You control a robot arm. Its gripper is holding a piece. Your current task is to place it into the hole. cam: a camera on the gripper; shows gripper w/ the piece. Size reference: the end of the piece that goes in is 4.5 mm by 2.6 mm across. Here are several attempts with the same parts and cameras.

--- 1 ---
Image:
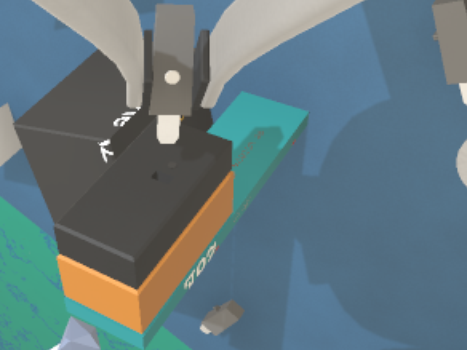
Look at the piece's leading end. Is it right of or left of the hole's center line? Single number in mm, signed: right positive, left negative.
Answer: 1.4
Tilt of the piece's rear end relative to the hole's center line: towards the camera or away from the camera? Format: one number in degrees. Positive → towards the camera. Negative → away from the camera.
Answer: -8.0
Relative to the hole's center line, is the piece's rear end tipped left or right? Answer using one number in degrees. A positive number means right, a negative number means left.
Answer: 5.3
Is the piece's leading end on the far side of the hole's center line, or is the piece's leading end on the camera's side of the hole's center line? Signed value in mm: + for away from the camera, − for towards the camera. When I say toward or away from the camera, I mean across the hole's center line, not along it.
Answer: -0.9
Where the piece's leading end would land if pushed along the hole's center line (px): [168, 179]

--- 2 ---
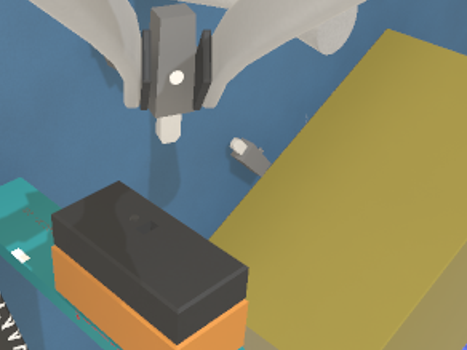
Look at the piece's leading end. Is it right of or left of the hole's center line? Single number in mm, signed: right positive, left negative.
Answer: 4.3
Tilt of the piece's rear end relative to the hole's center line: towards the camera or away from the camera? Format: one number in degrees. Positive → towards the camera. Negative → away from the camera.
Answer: 1.4
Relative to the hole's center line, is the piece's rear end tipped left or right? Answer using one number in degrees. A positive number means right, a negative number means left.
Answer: 1.0
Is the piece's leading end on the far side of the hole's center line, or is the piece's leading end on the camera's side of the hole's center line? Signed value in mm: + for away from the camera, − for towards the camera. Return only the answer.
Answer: 4.3
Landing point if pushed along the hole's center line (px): [166, 215]

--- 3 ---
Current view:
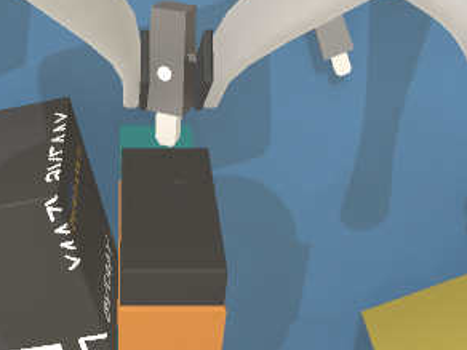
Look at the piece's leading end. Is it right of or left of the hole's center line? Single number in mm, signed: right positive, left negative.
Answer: -3.4
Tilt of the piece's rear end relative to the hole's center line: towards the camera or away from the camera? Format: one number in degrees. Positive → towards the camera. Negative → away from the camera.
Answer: -7.3
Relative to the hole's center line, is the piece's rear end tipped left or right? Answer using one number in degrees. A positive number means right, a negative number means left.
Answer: 0.2
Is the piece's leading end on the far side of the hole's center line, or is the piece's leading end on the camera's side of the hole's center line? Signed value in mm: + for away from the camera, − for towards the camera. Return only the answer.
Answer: 3.0
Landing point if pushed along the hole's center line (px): [165, 186]

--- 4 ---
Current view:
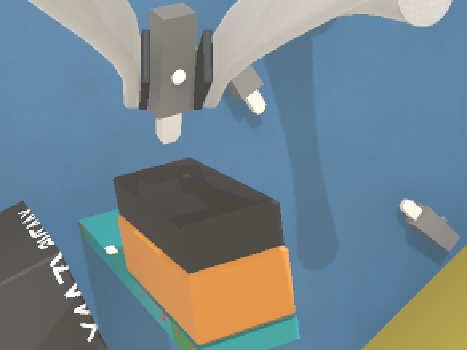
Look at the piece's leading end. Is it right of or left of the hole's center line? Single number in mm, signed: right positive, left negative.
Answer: -4.2
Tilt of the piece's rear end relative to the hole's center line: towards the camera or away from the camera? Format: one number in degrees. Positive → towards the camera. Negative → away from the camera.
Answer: 19.7
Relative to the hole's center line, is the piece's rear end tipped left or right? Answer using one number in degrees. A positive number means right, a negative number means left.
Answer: 9.8
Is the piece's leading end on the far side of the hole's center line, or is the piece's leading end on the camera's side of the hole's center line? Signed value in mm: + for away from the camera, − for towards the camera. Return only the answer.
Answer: -2.5
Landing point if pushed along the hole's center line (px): [175, 187]

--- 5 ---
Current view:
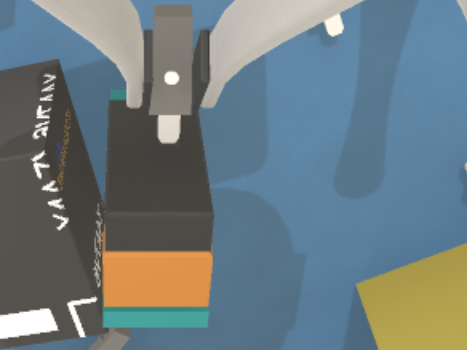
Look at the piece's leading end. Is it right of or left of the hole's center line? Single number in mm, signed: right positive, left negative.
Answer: 0.0
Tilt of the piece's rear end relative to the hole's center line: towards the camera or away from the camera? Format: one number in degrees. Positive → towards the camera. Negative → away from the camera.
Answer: 0.0
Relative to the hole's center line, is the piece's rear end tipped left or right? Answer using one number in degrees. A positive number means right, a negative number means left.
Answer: 0.0
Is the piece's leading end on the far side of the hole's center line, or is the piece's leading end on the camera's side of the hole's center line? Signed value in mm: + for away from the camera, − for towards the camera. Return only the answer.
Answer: 0.0
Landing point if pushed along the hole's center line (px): [167, 143]

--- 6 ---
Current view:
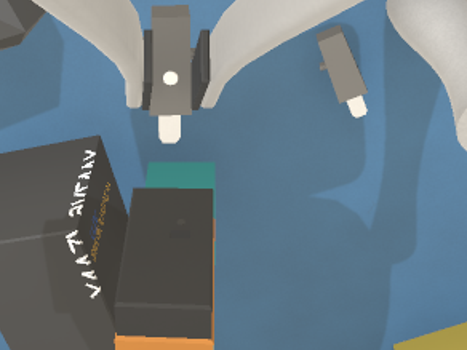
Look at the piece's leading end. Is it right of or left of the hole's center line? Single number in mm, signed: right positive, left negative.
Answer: -2.1
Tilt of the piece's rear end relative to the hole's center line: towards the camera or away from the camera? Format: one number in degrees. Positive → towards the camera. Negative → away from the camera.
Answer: 1.8
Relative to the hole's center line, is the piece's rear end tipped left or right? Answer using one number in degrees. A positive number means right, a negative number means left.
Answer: 1.5
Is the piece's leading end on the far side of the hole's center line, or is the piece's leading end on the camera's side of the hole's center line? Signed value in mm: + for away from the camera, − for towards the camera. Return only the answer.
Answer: -0.6
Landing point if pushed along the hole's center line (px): [171, 236]

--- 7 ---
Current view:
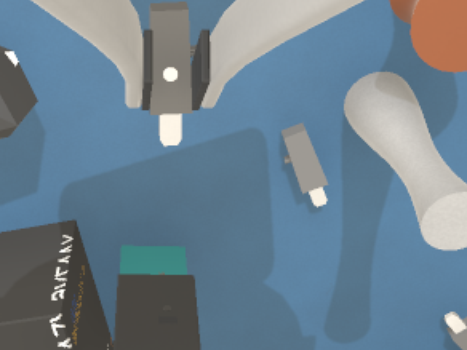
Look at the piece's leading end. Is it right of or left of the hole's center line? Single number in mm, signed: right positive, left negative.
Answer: -1.0
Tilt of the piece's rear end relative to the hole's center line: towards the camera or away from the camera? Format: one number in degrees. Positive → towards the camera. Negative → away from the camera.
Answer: 0.0
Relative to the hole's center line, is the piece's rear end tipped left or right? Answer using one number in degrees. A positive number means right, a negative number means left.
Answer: -2.5
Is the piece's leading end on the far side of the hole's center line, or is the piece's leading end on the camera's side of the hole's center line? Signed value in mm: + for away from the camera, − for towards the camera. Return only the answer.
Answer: -1.1
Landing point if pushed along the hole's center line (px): [163, 322]
